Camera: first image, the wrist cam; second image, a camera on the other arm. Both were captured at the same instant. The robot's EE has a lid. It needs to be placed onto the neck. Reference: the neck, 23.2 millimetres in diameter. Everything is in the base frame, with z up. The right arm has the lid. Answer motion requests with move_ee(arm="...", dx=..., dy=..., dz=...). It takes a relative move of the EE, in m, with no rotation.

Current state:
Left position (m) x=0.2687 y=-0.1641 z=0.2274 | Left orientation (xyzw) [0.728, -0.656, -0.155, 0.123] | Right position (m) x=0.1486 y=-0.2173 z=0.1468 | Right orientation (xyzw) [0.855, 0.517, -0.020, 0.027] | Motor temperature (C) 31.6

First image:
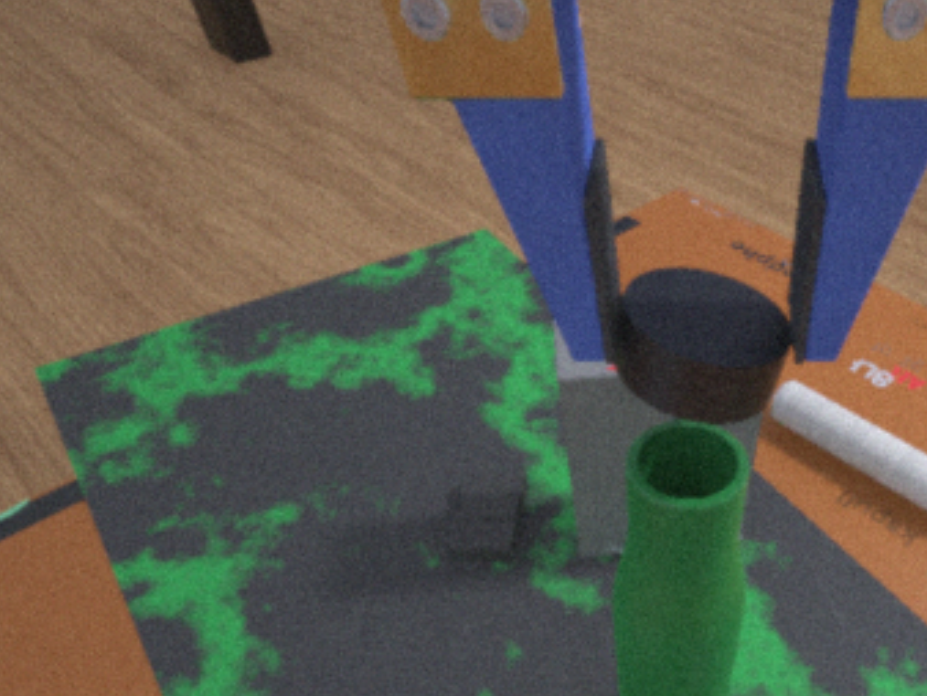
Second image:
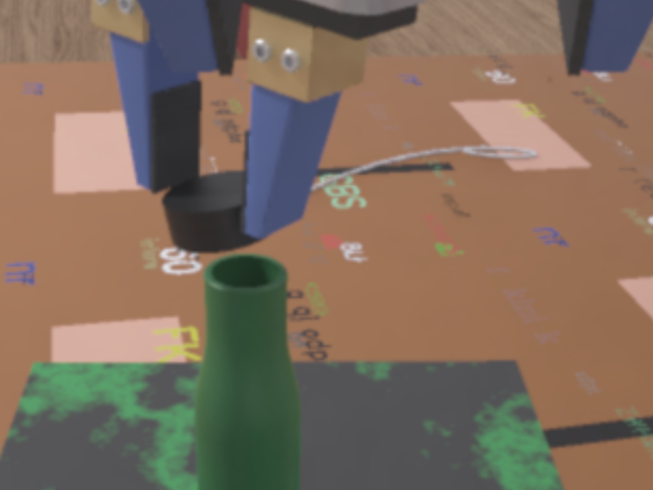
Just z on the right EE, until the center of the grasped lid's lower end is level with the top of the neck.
move_ee(arm="right", dx=0.0000, dy=0.0000, dz=-0.0150)

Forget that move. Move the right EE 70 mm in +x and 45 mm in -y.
move_ee(arm="right", dx=0.0700, dy=-0.0450, dz=0.0000)
